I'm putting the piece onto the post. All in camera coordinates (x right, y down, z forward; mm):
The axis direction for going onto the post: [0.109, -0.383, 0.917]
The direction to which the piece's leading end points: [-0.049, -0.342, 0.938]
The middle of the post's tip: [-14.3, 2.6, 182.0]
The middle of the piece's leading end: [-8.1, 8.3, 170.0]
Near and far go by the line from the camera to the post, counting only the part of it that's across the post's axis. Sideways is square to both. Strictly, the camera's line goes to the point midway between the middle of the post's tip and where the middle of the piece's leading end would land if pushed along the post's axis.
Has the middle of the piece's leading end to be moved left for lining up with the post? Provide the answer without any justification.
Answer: yes
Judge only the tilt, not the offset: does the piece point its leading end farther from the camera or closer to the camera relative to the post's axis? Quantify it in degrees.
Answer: 6° farther
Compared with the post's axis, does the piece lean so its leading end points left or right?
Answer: left
